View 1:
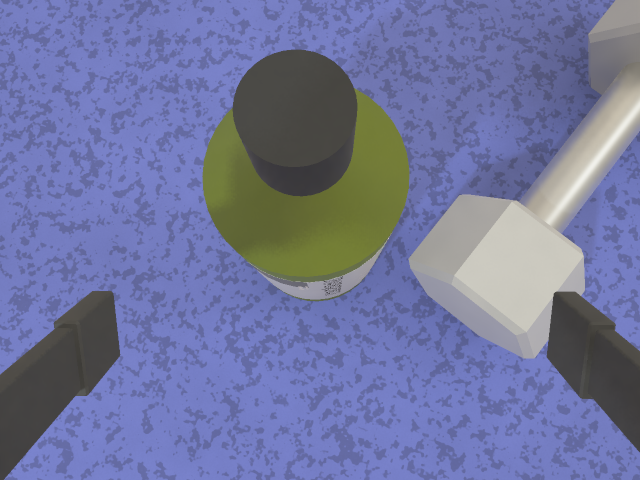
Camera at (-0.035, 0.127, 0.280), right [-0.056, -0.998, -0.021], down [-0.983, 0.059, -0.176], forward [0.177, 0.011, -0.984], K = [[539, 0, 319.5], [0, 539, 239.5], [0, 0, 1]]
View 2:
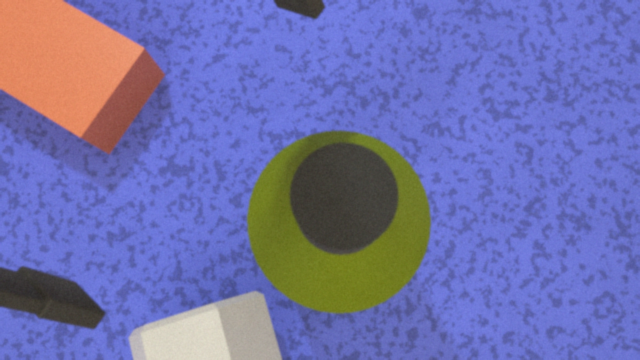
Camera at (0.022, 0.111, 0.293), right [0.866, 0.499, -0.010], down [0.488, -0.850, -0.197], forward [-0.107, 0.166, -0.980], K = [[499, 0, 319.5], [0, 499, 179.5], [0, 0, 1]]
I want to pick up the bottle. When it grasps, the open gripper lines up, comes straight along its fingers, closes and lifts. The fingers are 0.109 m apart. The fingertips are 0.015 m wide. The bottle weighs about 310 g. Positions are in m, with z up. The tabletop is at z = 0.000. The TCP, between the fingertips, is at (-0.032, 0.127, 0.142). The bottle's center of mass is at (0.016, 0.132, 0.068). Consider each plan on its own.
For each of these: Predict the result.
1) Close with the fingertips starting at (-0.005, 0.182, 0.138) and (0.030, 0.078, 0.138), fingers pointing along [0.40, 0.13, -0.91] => It's held firmly, and lifts cleanly.
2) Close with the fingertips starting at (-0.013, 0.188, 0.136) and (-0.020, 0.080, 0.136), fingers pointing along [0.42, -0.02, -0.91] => The fingers miss it, and close on air.
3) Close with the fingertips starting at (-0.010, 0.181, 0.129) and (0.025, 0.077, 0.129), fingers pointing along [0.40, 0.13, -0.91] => It's held firmly, and lifts cleanly.
